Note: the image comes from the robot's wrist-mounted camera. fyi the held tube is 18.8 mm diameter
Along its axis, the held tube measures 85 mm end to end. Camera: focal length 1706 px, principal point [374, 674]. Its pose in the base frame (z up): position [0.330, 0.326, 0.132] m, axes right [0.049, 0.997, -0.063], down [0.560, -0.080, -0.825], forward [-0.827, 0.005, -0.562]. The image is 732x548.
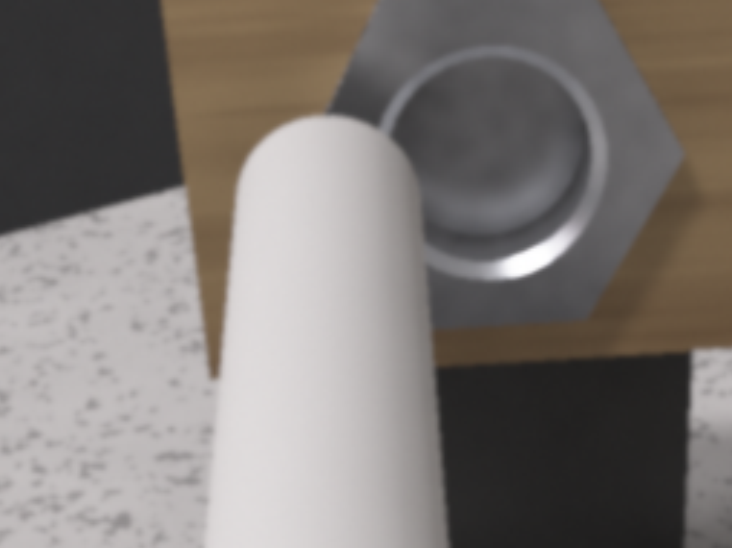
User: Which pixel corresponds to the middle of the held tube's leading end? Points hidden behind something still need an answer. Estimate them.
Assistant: [328, 204]

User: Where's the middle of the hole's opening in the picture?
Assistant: [489, 167]

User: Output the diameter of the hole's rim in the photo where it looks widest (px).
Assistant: 211 px

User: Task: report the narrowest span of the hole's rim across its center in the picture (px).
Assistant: 202 px

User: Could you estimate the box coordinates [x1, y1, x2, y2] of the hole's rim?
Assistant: [386, 60, 592, 266]

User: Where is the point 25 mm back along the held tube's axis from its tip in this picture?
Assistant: [327, 330]

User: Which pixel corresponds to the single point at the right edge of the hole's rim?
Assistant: [593, 158]

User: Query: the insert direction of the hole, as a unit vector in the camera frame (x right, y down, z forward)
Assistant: [-0.01, -0.56, 0.83]

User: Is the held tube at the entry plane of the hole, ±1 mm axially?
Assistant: no

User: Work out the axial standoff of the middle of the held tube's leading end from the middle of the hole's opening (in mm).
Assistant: 8 mm

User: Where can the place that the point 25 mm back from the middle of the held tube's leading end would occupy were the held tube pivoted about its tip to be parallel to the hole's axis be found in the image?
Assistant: [323, 296]

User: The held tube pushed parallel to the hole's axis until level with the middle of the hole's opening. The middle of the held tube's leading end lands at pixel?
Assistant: [329, 177]

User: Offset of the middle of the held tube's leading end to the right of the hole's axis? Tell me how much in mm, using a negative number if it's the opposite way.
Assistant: -17

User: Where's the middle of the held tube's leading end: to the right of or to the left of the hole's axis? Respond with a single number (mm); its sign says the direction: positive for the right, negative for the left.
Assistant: -17

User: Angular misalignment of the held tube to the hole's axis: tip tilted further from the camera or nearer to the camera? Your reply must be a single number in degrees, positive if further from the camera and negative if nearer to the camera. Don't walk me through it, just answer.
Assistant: -8

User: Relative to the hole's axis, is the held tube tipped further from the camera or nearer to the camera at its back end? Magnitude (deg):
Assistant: further, 8 degrees

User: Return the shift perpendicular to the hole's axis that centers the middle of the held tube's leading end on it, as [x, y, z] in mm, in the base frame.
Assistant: [0.7, 17.0, 0.0]

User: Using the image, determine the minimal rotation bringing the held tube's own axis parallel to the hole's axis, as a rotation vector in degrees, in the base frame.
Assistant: [0, -8, 0]

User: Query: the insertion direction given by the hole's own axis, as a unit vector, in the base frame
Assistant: [-1.00, 0.04, 0.00]
